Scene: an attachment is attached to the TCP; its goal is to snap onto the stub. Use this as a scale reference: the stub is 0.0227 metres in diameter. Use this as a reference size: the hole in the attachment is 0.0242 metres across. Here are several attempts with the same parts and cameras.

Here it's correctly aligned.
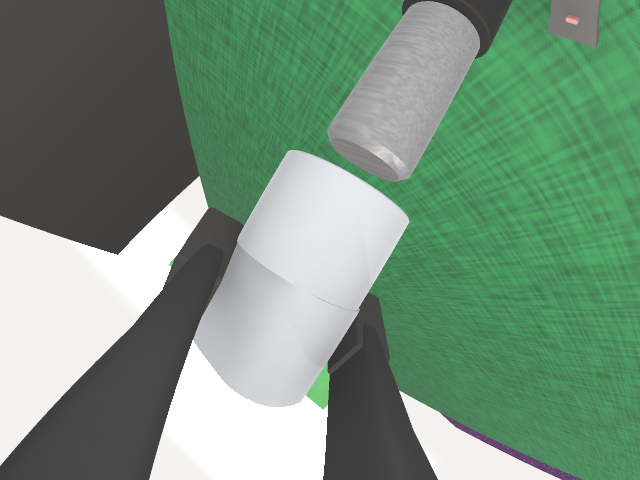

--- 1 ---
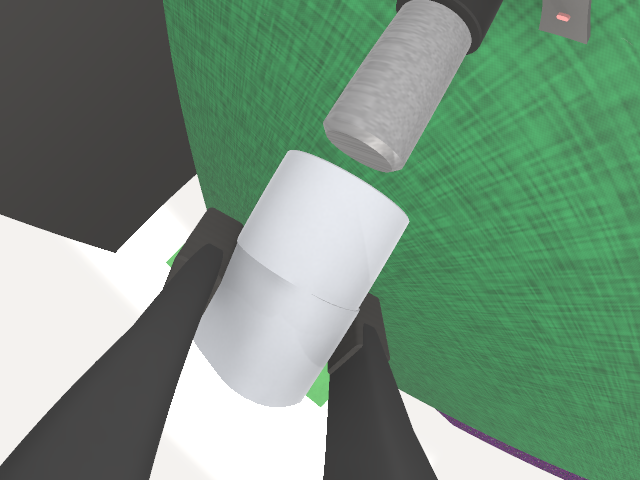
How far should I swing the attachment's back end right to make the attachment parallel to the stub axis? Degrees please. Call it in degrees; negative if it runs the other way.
0
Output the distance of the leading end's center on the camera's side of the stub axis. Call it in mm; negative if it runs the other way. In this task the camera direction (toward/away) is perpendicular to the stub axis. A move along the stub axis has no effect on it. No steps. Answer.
3

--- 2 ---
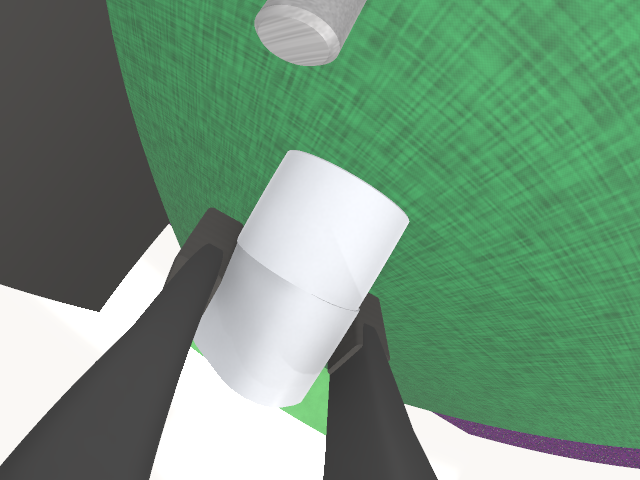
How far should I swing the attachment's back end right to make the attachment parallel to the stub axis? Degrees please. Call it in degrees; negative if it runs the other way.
8
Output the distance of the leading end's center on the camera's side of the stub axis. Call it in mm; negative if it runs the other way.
-5

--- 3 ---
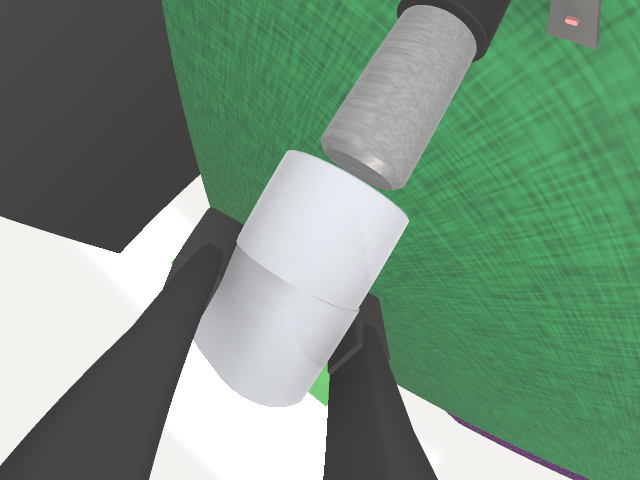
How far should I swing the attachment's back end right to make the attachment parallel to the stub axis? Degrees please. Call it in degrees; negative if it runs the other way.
0
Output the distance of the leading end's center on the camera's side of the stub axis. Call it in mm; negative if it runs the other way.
0

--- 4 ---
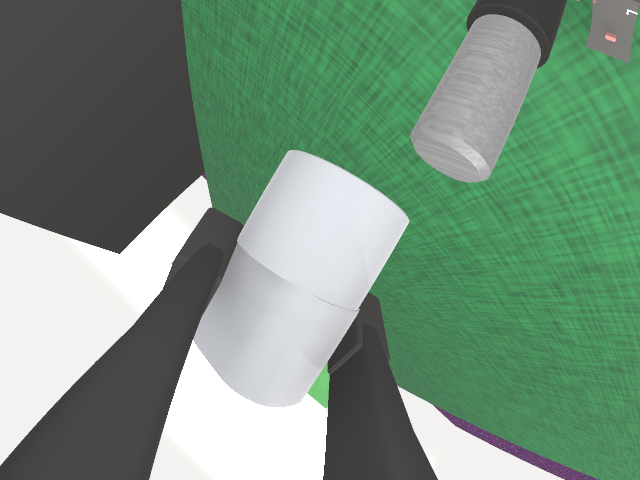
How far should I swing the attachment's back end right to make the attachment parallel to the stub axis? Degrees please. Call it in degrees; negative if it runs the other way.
0
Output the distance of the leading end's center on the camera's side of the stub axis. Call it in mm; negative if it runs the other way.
3

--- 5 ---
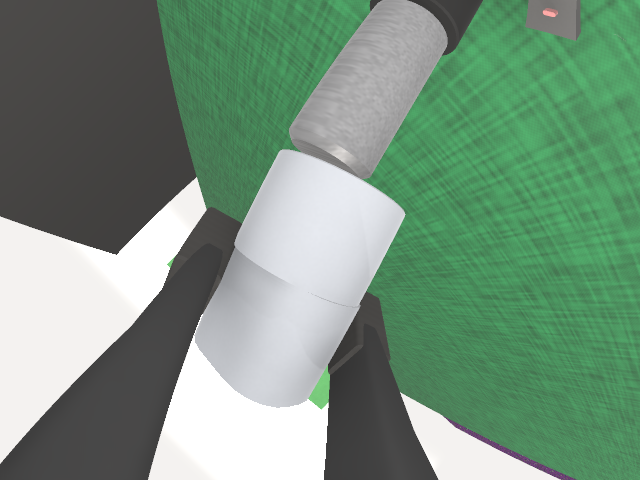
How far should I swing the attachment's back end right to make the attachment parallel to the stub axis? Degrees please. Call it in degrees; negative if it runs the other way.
-3
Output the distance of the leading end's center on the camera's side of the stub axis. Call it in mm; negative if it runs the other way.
2

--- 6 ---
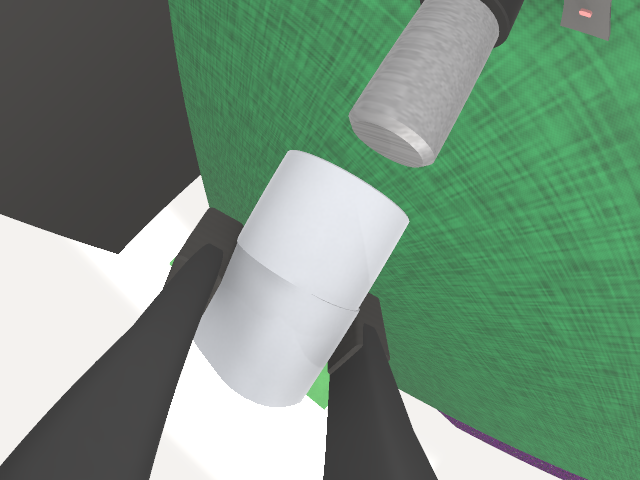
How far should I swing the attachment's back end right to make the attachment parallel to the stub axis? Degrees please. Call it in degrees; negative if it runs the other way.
0
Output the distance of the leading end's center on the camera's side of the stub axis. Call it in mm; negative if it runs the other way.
-3

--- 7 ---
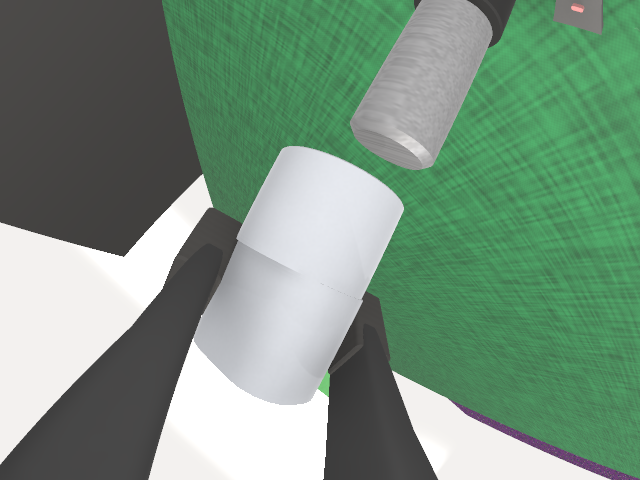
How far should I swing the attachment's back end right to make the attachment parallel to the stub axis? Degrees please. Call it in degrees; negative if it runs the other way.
-2
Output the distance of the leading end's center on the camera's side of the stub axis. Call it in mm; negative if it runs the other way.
-1
